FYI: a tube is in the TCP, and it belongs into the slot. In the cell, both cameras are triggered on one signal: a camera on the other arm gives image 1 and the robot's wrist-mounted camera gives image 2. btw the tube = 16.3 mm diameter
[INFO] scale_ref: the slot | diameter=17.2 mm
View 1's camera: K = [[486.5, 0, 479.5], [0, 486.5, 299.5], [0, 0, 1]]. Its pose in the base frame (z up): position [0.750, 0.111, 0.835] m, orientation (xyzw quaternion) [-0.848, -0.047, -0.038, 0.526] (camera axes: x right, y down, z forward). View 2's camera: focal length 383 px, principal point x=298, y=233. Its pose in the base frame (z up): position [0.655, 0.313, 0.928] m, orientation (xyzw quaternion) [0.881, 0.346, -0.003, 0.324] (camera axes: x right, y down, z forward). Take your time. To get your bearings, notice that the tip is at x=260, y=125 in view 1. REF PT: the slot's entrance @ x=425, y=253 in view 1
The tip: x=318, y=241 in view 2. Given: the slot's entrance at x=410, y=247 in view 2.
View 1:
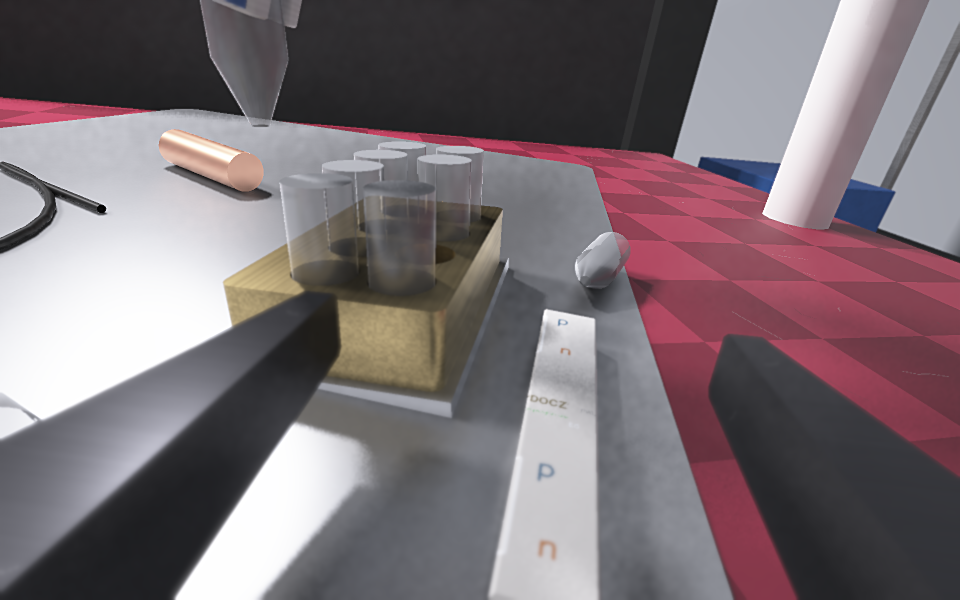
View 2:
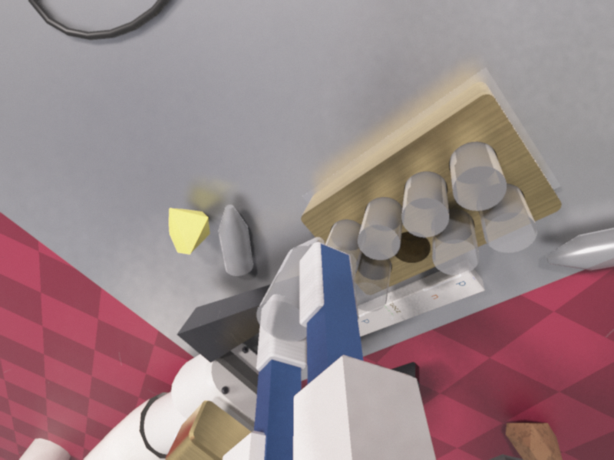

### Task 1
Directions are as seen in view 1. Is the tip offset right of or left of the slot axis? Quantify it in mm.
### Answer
39.5 mm left
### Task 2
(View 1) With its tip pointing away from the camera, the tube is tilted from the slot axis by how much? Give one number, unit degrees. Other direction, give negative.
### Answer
2
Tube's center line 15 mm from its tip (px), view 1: x=250, y=56
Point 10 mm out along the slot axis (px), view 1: x=425, y=219
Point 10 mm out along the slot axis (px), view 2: x=409, y=260
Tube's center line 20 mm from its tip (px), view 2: x=303, y=274
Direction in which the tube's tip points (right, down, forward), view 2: [0.29, -0.54, 0.79]
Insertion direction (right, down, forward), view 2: [0.28, -0.52, 0.81]
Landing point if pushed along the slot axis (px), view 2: x=336, y=201
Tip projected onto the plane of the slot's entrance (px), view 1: x=279, y=256
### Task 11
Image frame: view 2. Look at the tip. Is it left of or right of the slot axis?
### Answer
Left
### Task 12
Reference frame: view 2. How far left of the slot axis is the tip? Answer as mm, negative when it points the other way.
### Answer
36.7
